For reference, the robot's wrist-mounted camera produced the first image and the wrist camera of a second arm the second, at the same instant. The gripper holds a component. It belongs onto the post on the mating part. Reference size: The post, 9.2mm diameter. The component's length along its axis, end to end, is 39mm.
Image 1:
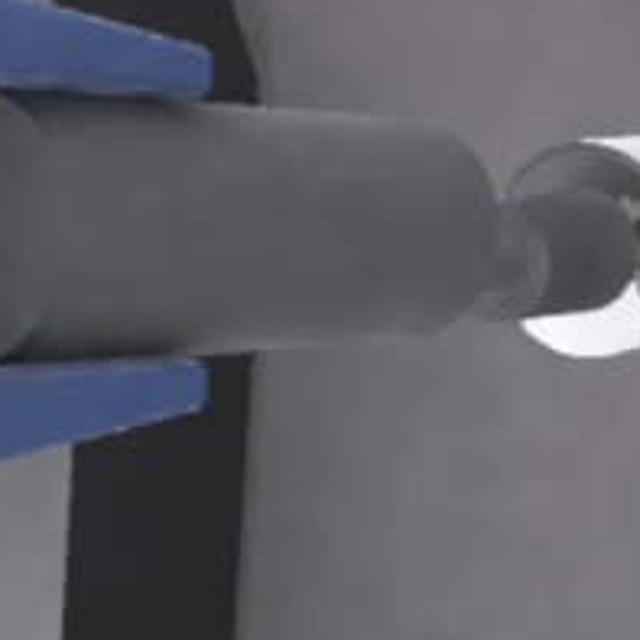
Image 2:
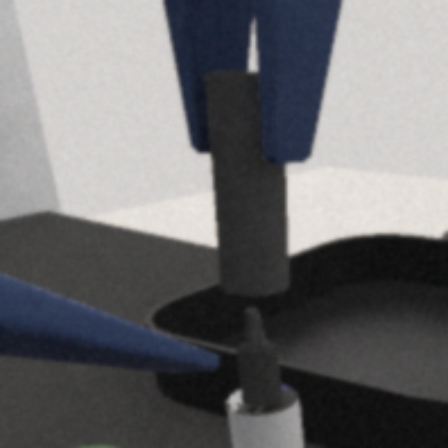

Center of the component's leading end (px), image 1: [406, 229]
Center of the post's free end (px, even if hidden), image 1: [432, 273]
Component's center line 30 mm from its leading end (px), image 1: [80, 226]
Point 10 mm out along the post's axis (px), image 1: [344, 287]
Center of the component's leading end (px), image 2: [255, 285]
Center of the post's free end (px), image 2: [251, 310]
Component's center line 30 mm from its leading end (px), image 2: [247, 127]
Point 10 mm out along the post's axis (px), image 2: [245, 263]
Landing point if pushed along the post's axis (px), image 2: [258, 315]
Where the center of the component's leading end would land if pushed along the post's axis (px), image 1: [459, 222]
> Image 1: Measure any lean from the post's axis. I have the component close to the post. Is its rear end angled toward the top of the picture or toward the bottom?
Top
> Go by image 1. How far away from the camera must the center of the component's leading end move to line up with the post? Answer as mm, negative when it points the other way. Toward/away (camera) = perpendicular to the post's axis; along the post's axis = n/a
3
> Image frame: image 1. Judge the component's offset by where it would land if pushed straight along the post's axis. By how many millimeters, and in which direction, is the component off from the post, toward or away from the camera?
3 mm toward the camera
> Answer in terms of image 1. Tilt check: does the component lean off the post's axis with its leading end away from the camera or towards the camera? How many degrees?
0°
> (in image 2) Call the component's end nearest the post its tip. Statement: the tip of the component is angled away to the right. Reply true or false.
false
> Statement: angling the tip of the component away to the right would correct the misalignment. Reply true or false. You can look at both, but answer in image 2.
true
